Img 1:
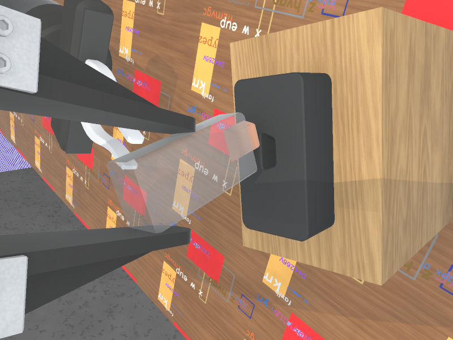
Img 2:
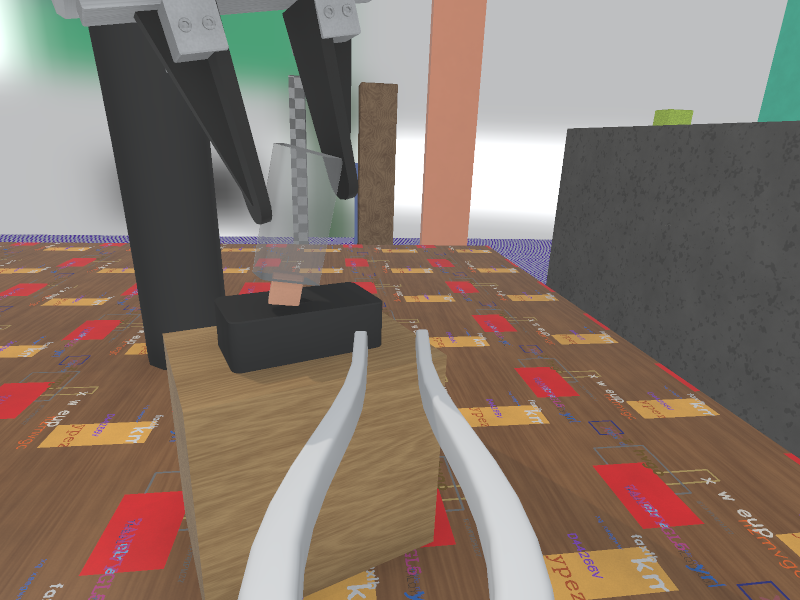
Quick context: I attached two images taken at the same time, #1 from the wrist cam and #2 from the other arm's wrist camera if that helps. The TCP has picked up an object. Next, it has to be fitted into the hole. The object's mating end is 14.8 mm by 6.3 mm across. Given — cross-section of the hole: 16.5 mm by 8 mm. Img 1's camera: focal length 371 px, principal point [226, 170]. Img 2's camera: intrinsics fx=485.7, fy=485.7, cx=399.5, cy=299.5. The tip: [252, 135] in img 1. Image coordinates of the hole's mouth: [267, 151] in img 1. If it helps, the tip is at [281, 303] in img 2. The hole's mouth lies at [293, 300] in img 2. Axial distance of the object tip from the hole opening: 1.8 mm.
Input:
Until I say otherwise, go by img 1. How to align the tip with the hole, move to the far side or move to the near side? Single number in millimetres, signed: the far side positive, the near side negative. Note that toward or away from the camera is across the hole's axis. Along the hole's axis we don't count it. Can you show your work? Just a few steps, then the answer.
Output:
Img 1: tip at [252, 135], hole at [267, 151]
Img 2: tip at [281, 303], hole at [293, 300]
Let g be the gap along the axis, d the offset away from img 1's camera, and s the offset downward in img 1
s ≈ -8.9 mm
In img 1 it looks 5.3 mm out along the axis: 0.63 g + 0.77 d + 0.03 s = 5.3
In img 2 it looks -1.1 mm out along the axis: 0.95 g - 0.28 d + 0.14 s = -1.1
Solving: g = 1.8 mm, d = 5.7 mm
Answer: -5.7
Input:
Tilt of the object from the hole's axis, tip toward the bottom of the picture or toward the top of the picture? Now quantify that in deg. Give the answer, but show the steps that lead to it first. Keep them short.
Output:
Tip at [252, 135]
50 mm back along its center line: [171, 177]
If it were straight, that would be at [164, 148]
The difference has a component of 29.8 px toward the bottom of the picture
At about 2.7 px/mm, that's 29.8 / 2.7 = 11.0 mm
Its rear end leans asin(11.0 / 50) = 13° that way, so its tip points toward the top of the picture
Answer: 13° up
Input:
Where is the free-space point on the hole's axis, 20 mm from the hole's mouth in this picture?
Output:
[238, 158]
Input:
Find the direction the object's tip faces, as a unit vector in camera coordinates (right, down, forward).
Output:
[0.65, -0.38, 0.66]
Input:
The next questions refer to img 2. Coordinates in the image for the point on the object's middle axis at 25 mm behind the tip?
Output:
[291, 249]
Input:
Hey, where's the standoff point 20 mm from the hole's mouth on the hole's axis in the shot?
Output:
[292, 259]
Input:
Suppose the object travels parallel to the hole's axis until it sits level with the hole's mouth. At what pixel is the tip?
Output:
[281, 307]
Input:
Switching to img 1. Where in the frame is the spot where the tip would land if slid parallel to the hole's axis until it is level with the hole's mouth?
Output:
[255, 134]
